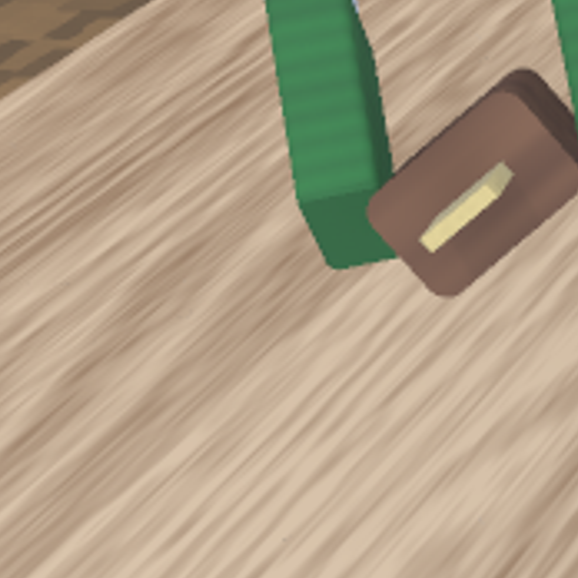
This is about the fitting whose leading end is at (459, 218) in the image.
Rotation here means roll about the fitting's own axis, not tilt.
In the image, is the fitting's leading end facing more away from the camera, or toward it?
Toward
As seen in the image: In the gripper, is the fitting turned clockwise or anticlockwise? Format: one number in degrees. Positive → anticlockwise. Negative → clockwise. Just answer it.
28.4
